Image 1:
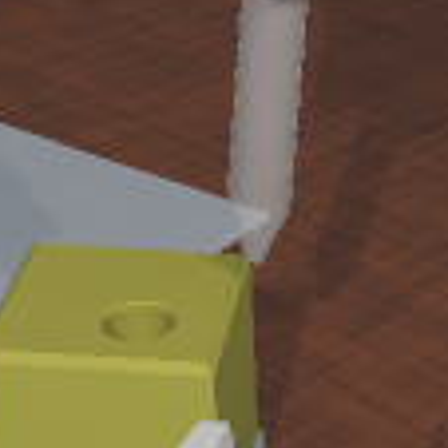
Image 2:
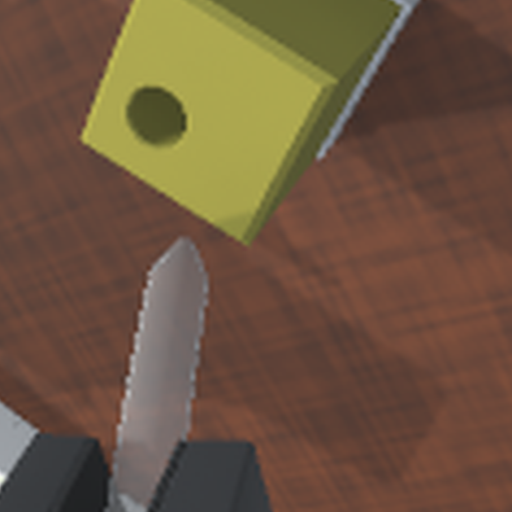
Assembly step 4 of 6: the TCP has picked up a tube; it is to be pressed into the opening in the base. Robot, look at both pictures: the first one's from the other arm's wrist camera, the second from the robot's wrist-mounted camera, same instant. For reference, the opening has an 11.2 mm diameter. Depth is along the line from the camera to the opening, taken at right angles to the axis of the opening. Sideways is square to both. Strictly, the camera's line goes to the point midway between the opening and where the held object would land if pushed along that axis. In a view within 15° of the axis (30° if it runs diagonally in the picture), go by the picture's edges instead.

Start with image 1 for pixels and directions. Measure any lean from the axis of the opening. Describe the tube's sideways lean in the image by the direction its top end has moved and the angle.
Right, 7°
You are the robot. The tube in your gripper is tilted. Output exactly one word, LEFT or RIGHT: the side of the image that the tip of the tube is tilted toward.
LEFT
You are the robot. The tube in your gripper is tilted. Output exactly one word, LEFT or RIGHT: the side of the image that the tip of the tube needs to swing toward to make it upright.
RIGHT
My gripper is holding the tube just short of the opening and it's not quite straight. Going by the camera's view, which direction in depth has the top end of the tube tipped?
Away from the camera
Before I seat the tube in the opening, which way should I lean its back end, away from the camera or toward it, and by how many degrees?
Toward the camera, by 18 degrees.
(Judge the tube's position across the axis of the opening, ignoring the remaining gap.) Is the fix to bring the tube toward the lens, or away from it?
Toward the lens, 10.9 mm.
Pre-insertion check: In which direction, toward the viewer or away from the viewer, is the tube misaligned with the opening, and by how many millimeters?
Away from the viewer, 10.9 mm
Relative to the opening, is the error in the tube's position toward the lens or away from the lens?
Away from the lens
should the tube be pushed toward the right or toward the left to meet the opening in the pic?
toward the left
